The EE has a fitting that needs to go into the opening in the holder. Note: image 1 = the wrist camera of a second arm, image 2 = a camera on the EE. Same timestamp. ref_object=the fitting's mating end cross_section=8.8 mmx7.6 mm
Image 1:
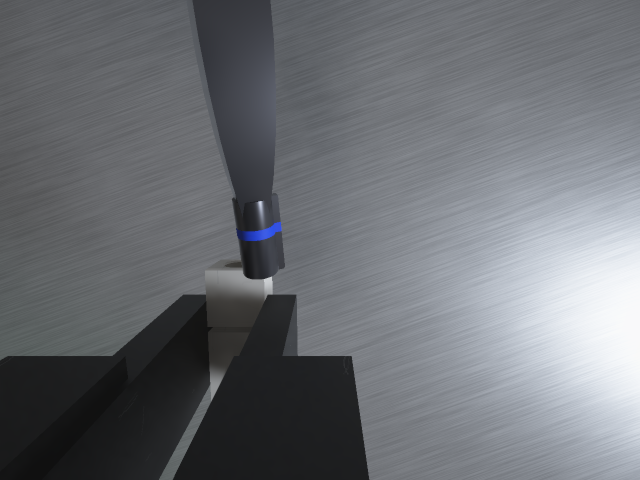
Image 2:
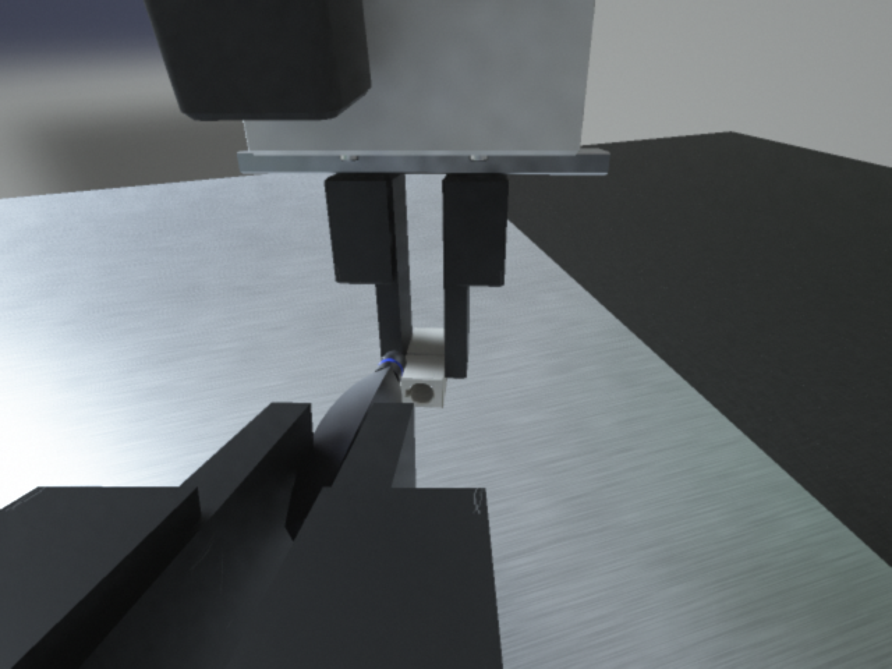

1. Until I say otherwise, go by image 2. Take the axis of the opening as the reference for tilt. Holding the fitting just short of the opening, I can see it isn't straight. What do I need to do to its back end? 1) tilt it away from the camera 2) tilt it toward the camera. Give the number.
1
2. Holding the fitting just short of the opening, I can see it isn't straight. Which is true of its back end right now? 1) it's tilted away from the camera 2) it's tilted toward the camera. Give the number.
2
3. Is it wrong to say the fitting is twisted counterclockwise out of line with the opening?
No
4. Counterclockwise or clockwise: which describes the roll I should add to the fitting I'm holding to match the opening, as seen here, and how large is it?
Clockwise, 22°.
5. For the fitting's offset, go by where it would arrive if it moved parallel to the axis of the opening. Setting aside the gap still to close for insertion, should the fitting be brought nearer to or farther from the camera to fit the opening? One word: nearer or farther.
farther
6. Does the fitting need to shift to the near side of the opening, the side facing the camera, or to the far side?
far
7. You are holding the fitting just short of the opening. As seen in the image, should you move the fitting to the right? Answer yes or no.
Yes
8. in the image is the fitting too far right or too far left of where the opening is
too far left
